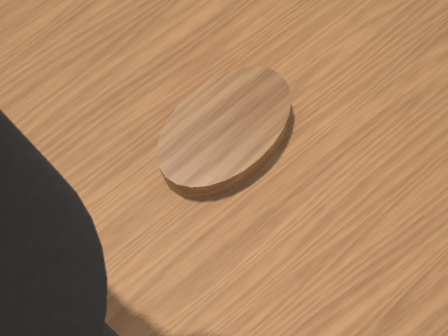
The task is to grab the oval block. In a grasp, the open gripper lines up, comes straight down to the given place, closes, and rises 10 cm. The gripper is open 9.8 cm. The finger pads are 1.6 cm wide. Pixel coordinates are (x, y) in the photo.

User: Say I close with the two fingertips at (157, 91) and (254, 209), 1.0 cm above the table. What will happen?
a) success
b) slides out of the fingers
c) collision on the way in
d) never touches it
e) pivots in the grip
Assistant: a
